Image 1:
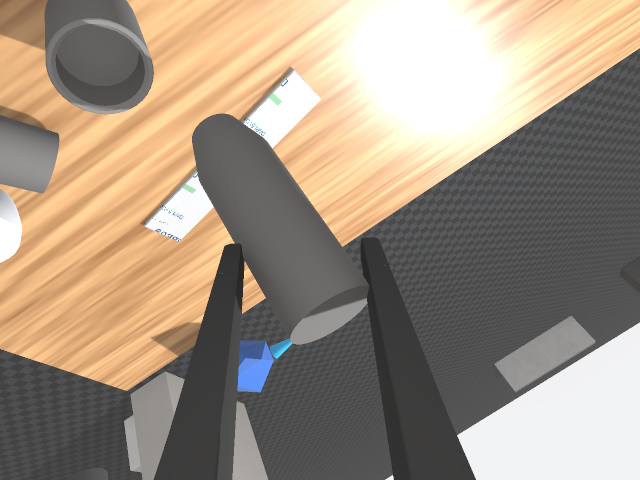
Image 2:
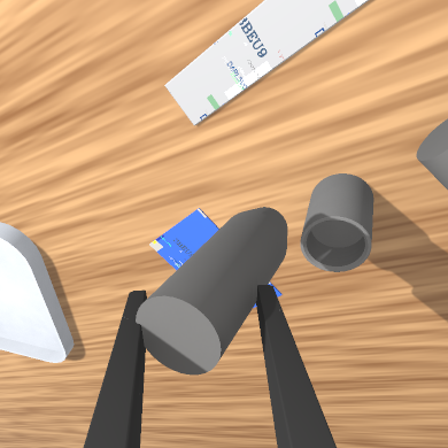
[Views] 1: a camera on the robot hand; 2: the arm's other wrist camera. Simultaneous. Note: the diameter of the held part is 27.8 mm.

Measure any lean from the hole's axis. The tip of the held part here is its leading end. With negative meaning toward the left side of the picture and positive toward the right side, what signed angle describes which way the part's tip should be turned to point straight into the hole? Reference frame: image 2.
-8°
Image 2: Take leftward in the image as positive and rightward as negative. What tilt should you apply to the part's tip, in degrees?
8°
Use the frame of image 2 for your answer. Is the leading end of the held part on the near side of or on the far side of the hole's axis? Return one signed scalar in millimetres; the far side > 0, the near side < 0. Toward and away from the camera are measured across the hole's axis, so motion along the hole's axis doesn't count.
-19
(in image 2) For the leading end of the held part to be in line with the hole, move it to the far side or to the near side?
far side
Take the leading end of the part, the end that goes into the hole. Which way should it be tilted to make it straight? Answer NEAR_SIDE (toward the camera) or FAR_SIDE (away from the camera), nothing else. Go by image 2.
NEAR_SIDE
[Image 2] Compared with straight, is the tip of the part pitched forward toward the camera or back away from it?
The tip is pitched back away from the camera.
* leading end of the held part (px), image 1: (216, 134)
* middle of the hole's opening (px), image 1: (102, 70)
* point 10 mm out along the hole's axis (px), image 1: (105, 82)
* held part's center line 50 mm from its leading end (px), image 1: (279, 233)
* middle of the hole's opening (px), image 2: (334, 246)
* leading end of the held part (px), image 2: (266, 227)
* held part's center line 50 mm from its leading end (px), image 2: (221, 282)
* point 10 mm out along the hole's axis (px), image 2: (333, 258)
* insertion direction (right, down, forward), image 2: [0.28, -0.67, 0.69]
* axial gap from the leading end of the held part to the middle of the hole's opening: 23 mm
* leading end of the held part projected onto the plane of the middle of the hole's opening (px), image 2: (276, 200)
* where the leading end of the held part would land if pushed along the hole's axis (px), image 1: (202, 105)
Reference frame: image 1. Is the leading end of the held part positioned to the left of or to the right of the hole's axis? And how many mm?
right, 30 mm
